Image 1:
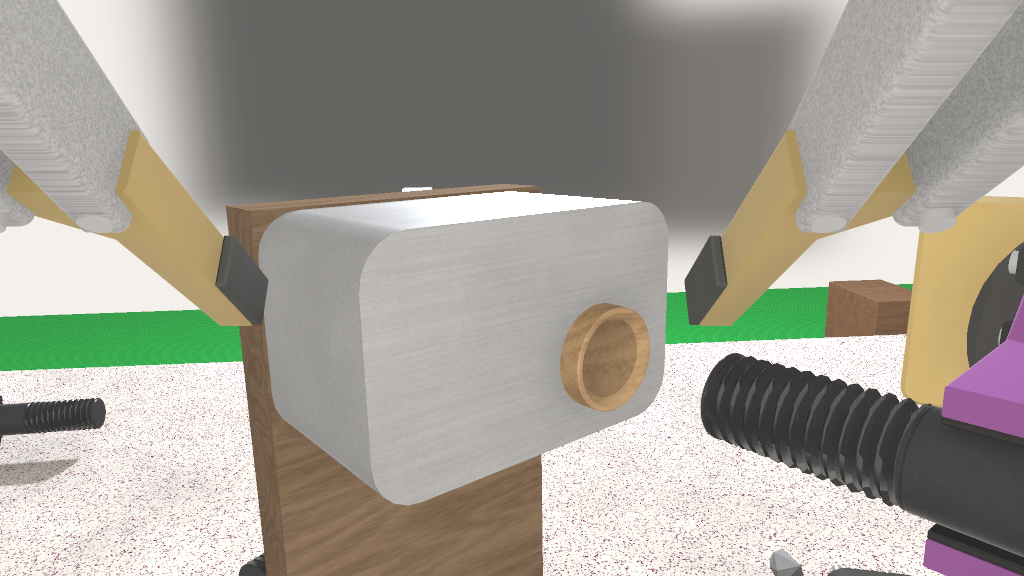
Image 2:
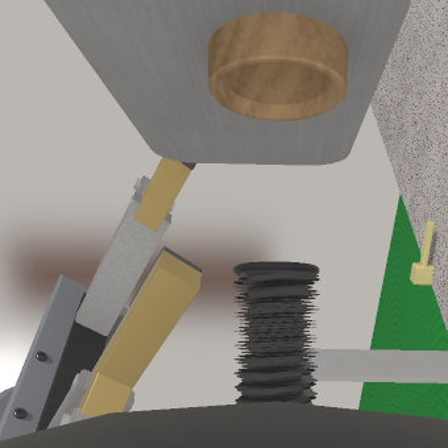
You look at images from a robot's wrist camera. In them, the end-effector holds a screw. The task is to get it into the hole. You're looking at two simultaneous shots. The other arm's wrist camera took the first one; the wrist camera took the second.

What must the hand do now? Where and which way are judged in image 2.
It's lined up and straight, so slide it straight in.
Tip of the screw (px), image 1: (725, 394)
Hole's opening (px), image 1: (616, 360)
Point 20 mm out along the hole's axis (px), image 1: (680, 380)
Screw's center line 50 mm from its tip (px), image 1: (987, 480)
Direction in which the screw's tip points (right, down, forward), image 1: [-0.63, -0.17, 0.76]
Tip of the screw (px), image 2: (276, 266)
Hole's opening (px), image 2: (277, 93)
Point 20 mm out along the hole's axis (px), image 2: (276, 204)
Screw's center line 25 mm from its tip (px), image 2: (276, 381)
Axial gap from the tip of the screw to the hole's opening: 32.2 mm
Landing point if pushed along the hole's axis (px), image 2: (277, 94)
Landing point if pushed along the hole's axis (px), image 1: (615, 360)
